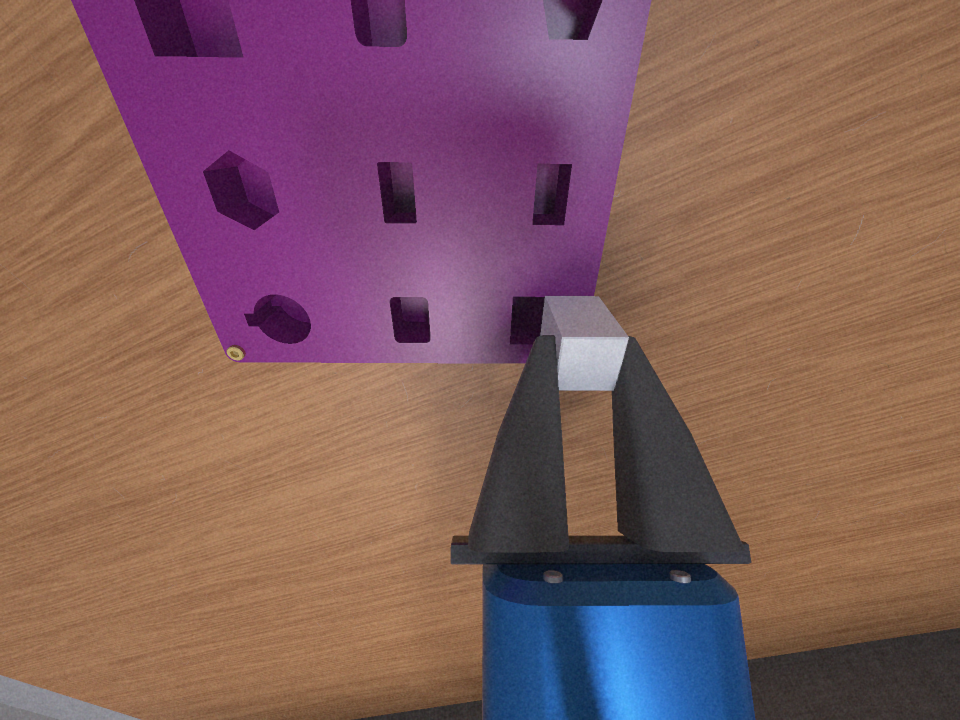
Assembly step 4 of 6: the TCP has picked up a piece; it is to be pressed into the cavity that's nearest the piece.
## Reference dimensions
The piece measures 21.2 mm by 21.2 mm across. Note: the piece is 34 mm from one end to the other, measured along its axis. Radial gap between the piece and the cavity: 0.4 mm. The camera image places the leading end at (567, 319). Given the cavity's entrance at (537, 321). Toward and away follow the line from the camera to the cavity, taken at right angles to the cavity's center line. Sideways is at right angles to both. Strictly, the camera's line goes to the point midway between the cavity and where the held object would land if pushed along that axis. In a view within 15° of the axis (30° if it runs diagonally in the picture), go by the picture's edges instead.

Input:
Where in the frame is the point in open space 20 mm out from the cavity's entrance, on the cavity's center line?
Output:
(545, 346)
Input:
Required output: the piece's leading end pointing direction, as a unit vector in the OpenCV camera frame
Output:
[-0.01, -0.54, 0.84]
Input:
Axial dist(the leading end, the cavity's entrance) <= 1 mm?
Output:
yes
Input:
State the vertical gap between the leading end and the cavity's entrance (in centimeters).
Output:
0.0
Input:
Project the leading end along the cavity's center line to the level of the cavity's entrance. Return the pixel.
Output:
(567, 319)
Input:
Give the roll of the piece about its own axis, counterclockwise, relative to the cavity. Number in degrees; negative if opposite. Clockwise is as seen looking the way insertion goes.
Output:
0
